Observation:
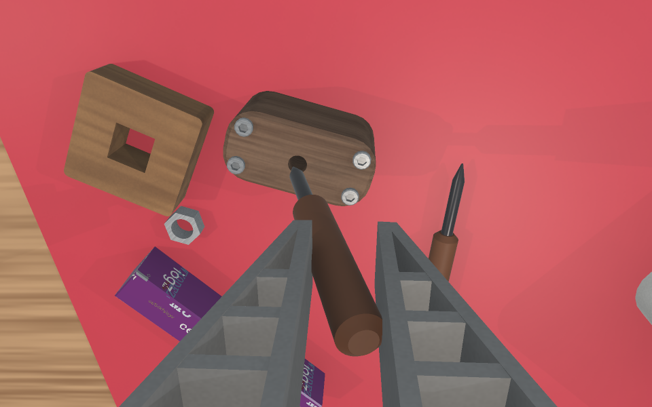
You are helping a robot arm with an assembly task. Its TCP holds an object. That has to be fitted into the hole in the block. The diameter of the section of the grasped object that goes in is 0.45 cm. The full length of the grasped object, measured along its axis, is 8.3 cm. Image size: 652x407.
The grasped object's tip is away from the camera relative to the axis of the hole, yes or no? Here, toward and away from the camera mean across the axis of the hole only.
Yes

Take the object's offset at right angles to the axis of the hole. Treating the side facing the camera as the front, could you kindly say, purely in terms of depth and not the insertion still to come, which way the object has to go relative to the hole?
Toward the front

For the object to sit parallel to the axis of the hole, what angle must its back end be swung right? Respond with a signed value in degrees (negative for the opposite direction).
-15

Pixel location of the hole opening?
x=297, y=164

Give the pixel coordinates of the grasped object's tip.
x=293, y=167

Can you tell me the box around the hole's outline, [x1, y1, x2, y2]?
[288, 155, 306, 173]

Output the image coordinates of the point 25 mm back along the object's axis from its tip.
x=306, y=201

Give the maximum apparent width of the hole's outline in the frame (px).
19

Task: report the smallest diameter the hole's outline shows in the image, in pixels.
18

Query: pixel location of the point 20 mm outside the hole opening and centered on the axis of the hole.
x=289, y=189

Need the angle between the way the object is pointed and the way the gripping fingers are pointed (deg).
14

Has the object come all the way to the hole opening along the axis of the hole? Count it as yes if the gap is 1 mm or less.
Yes

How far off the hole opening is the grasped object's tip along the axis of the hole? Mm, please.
0.2 mm

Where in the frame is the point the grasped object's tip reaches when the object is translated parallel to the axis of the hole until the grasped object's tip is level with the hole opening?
x=293, y=167

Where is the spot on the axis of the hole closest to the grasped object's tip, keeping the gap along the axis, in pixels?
x=297, y=164

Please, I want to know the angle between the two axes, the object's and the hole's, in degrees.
16
